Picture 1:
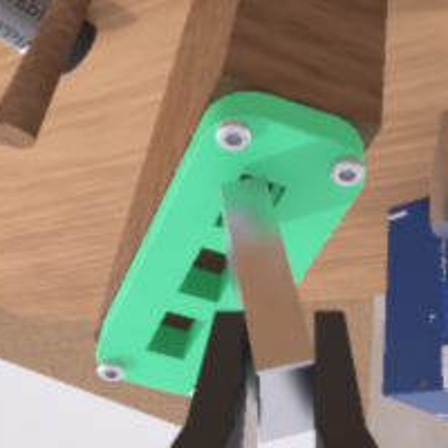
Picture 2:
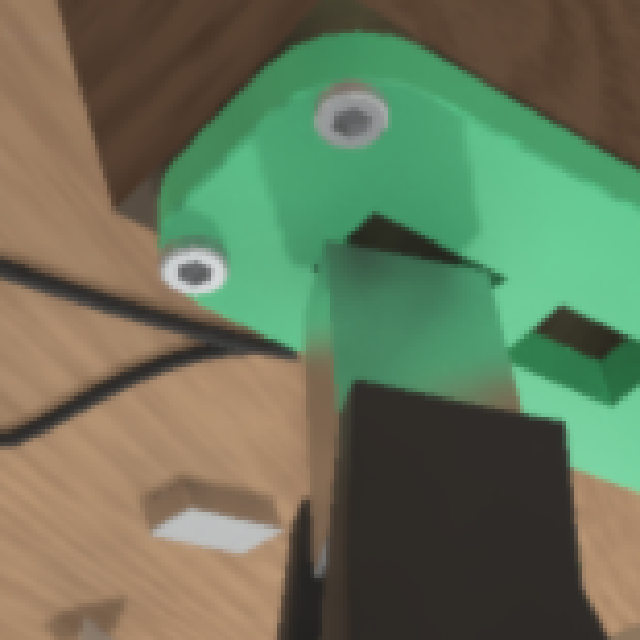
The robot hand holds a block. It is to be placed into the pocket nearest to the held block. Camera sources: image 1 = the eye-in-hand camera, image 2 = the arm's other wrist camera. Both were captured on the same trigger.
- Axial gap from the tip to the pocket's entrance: 2 mm
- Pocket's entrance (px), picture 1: [249, 206]

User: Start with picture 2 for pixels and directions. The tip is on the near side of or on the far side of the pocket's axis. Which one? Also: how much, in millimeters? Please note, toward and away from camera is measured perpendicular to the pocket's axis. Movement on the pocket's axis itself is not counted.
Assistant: 0 mm
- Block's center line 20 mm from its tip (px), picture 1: [262, 292]
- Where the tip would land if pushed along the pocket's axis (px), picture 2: [393, 279]
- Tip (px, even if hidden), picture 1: [244, 209]
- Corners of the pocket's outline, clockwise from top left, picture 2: [310, 269], [374, 211], [507, 277], [443, 332]

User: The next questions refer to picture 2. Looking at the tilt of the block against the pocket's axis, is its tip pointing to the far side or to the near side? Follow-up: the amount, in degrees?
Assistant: 15° to the far side
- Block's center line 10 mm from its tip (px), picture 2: [402, 347]

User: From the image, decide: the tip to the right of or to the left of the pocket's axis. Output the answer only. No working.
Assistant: Left
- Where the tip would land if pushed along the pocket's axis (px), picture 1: [244, 201]
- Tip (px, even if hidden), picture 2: [395, 292]

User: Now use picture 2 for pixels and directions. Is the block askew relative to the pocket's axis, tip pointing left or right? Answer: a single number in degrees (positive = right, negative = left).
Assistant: 0

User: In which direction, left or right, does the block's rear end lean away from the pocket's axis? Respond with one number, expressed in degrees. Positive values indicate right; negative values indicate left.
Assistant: 0
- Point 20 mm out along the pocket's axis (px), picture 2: [434, 429]

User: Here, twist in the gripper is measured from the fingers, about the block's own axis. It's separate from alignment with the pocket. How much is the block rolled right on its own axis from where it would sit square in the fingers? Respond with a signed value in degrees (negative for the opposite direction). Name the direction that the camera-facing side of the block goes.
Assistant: 0

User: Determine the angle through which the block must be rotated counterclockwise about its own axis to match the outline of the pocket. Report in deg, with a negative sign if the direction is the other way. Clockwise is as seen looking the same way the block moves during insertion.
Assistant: -23

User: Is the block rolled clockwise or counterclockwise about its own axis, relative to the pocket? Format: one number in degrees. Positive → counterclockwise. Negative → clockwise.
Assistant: 23
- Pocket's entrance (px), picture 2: [410, 274]
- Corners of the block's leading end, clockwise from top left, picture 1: [222, 183], [262, 176], [264, 233], [225, 241]
